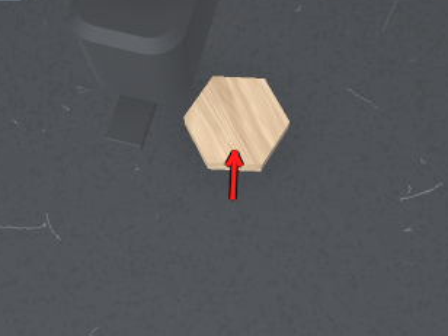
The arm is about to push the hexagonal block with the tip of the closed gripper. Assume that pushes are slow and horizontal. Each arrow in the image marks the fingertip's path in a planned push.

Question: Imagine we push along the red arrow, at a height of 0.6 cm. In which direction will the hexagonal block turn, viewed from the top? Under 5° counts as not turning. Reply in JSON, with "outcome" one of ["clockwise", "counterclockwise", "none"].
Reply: {"outcome": "none"}
